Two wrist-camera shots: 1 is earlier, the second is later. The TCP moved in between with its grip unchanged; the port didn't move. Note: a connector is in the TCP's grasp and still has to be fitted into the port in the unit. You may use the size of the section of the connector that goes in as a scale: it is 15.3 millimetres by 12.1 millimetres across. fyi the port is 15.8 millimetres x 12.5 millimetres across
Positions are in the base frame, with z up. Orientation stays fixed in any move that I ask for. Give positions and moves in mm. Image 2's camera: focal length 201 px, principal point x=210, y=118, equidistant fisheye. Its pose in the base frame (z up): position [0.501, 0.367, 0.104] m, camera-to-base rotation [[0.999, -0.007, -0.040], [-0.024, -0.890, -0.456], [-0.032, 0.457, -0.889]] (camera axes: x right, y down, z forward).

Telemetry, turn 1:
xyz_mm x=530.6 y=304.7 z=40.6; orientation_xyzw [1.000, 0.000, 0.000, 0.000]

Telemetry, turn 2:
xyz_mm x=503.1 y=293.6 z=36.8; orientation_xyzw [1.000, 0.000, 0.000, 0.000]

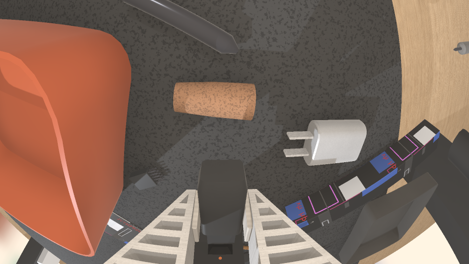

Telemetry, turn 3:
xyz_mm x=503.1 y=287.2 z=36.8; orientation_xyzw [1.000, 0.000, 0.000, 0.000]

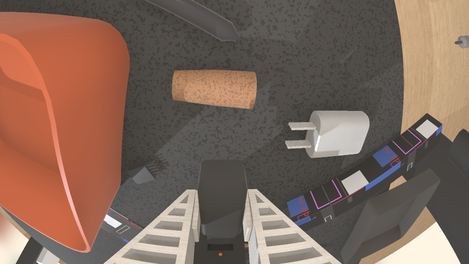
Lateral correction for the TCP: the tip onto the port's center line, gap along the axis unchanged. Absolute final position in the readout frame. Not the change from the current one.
x=502.9 y=287.2 z=36.8
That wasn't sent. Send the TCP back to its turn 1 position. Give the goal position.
x=530.6 y=304.7 z=40.6
